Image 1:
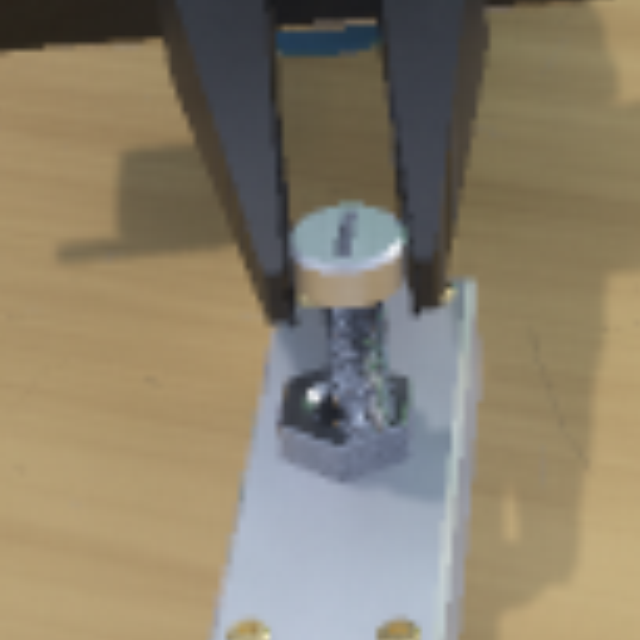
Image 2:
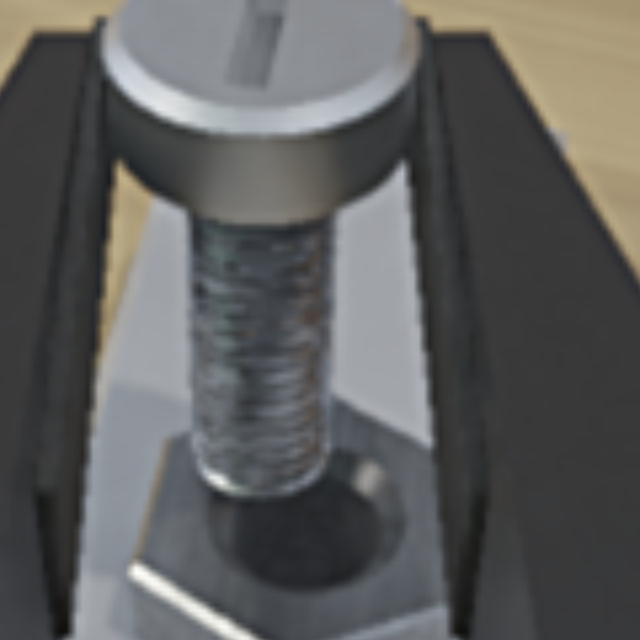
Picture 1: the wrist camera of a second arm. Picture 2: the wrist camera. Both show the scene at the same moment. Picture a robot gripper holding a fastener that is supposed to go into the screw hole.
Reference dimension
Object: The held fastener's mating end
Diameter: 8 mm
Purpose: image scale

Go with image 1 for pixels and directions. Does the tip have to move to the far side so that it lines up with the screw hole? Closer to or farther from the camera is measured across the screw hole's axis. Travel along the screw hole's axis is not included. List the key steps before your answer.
Image 1: tip at (365, 420), screw hole at (344, 400)
Image 2: tip at (261, 450), screw hole at (306, 516)
Let g be the gap along the axis, d the offset away from image 1's camera, and s the offset to the right in image 1
s ≈ 2.5 mm
In image 1 it looks -2.9 mm out along the axis: 0.79 g + 0.61 d = -2.9
In image 2 it looks 3.8 mm out along the axis: 0.64 g - 0.76 d - 0.03 s = 3.8
Solving: g = 0.2 mm, d = -5.0 mm
=> Yes
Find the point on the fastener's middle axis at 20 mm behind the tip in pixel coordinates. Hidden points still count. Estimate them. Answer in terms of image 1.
(352, 300)
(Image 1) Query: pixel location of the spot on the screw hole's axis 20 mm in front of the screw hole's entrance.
(331, 281)
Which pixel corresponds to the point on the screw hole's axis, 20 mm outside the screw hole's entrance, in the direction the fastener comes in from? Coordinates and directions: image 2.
(312, 254)
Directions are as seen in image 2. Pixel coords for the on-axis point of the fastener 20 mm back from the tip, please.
(261, 187)
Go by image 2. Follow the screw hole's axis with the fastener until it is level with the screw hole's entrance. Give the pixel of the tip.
(261, 451)
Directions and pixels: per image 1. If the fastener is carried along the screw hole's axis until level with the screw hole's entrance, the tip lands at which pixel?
(365, 421)
